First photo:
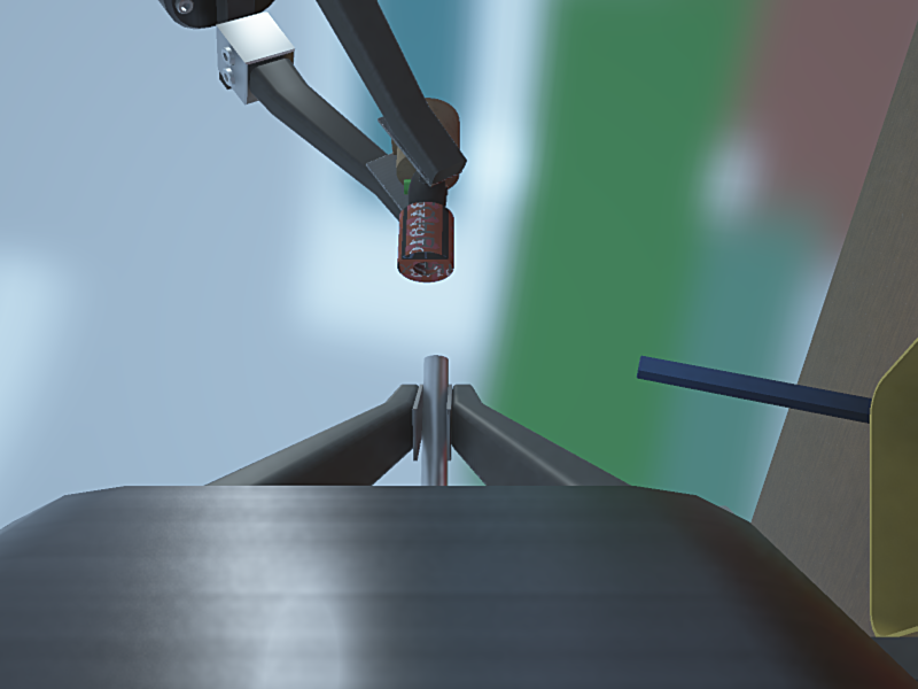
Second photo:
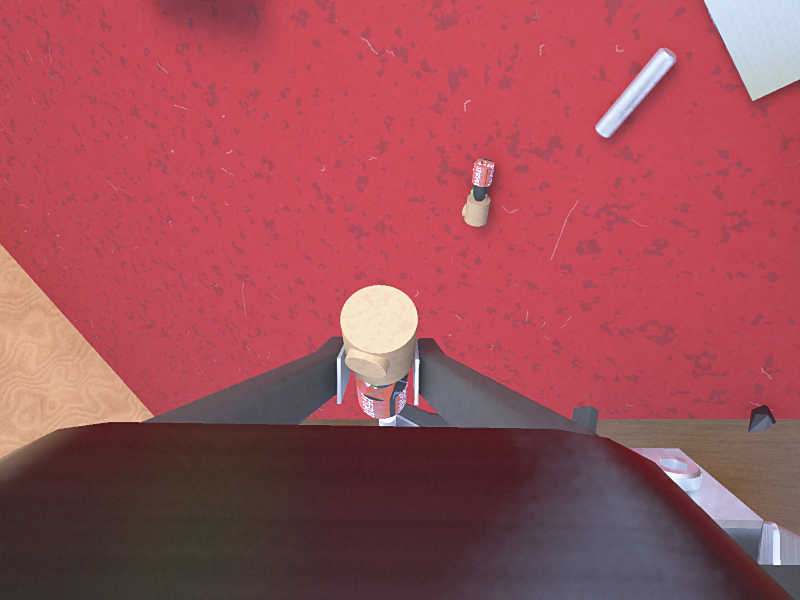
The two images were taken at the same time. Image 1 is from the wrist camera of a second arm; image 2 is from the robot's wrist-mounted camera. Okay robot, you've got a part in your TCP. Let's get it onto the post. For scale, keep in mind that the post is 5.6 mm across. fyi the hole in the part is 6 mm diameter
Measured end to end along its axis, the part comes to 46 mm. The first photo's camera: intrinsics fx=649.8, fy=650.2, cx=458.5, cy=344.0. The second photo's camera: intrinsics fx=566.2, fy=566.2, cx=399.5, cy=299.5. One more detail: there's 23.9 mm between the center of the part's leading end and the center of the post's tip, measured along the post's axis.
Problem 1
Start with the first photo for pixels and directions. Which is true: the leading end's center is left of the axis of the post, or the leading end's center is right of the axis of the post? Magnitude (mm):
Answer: 2.9 mm left
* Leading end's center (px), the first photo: (425, 268)
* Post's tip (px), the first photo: (436, 360)
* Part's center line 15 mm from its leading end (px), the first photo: (426, 217)
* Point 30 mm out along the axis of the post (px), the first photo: (438, 246)
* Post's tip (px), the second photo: (387, 414)
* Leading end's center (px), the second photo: (382, 396)
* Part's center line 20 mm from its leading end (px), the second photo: (381, 367)
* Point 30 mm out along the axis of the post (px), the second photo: (386, 378)
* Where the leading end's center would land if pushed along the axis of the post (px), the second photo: (383, 422)
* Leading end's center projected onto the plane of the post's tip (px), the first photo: (423, 360)
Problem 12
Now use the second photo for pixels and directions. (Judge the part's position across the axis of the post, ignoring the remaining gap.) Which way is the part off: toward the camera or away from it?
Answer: Toward the camera, 2.6 mm.
